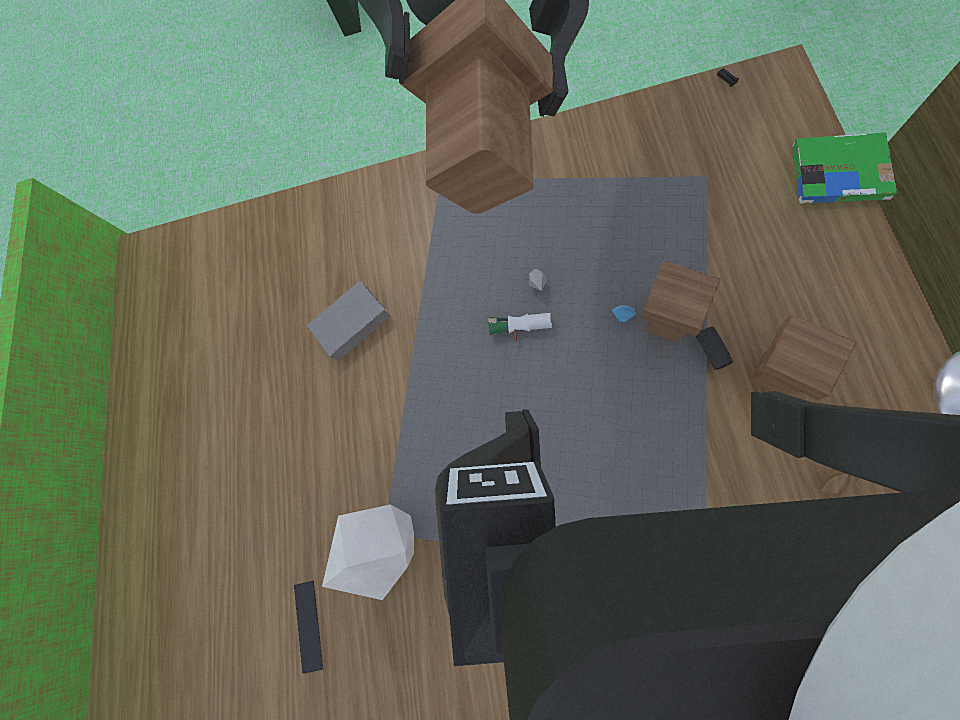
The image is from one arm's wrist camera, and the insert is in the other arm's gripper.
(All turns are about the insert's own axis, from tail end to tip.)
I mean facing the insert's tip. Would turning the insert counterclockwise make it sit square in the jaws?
yes
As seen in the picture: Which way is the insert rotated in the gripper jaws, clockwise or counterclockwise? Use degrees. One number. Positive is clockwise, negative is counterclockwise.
31
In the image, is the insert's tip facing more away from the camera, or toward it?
toward
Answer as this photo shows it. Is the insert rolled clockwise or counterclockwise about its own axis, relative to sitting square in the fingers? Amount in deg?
clockwise, 31°
